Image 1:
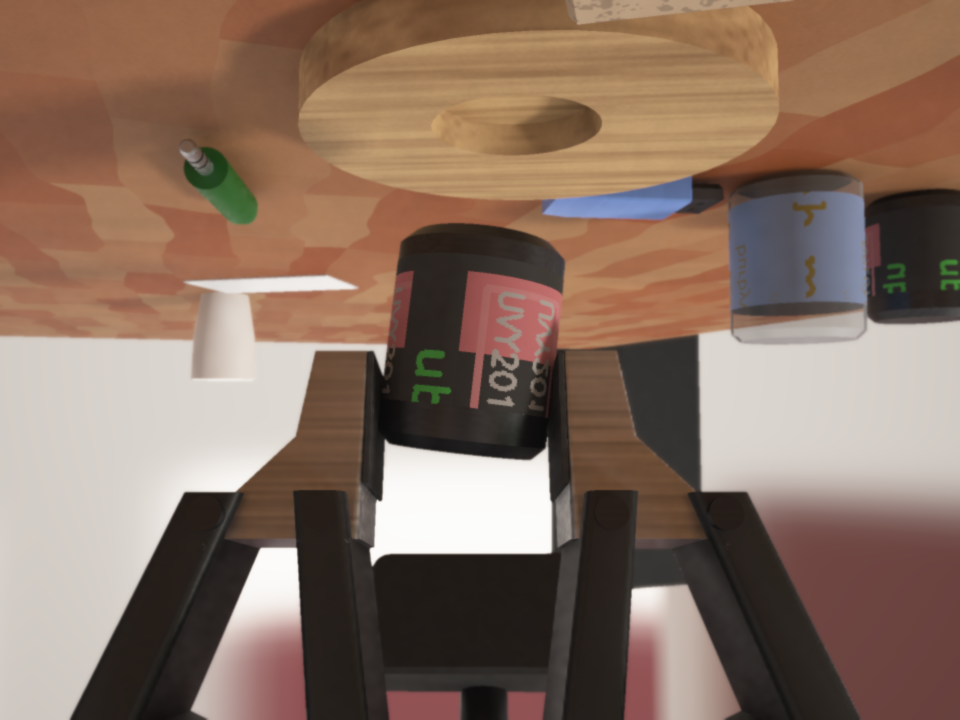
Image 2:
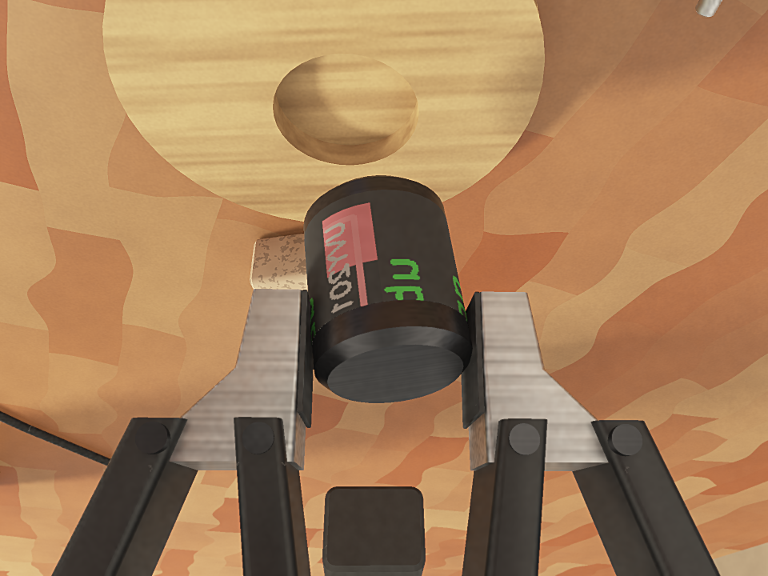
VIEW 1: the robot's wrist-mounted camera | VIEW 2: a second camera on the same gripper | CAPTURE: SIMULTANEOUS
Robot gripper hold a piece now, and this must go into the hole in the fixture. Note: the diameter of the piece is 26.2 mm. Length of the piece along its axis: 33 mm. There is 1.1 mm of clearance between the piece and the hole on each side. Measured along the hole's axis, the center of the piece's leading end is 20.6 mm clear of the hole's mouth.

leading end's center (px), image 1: [483, 243]
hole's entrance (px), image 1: [516, 128]
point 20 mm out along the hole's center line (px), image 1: [516, 246]
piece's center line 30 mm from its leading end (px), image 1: [462, 432]
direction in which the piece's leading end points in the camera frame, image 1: [0.11, -0.99, 0.10]
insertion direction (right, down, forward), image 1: [0.00, -1.00, 0.06]
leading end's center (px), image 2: [373, 214]
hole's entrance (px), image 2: [346, 114]
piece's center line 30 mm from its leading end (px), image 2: [393, 359]
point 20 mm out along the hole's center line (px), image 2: [343, 191]
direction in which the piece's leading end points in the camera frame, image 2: [-0.12, -0.85, 0.51]
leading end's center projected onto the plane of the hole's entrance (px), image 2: [374, 135]
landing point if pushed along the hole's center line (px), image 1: [483, 115]

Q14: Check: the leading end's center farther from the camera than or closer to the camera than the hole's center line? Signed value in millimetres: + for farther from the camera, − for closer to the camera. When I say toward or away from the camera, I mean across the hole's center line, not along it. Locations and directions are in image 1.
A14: -5.8

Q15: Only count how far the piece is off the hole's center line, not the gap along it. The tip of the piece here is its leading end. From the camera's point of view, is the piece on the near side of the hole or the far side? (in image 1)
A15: The near side.

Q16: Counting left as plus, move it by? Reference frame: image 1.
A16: -5.3 mm

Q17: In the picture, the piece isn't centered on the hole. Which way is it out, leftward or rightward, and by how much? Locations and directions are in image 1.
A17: Leftward, 5.3 mm

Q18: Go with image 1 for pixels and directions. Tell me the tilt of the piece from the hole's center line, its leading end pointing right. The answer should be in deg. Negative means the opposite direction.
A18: 6

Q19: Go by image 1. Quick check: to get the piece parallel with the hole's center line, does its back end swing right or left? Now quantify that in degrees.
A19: right, 6°

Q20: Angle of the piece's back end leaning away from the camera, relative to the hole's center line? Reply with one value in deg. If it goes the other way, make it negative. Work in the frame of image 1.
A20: -2

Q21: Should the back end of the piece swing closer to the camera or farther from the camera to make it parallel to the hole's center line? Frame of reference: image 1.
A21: farther

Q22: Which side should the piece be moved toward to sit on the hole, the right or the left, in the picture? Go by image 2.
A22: left

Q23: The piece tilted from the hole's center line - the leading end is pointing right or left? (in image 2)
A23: left

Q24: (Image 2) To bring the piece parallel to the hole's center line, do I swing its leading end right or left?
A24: right
